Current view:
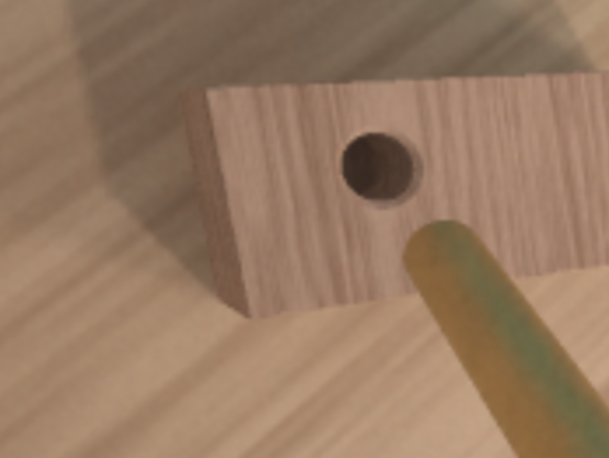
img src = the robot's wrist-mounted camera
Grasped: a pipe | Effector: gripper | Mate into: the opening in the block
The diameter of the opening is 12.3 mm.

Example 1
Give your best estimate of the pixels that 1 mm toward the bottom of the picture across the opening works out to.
5.6
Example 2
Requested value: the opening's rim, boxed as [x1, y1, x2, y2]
[342, 132, 416, 202]
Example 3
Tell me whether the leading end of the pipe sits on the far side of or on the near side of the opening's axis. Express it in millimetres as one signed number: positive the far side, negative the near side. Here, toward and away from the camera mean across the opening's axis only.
-0.5
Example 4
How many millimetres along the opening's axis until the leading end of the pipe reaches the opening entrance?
41.1 mm
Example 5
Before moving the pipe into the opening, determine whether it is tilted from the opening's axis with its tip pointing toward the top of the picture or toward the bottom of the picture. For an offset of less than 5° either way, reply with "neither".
Up
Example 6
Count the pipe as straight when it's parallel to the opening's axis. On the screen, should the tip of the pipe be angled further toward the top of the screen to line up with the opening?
No
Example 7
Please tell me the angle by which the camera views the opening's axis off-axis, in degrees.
15°
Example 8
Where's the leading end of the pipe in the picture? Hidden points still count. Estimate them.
[444, 256]
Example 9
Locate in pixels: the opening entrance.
[380, 167]
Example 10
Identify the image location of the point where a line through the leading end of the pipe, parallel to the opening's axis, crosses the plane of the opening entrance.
[367, 237]
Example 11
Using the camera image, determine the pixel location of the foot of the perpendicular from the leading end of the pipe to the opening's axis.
[459, 174]
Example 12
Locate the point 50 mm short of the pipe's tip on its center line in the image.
[547, 408]
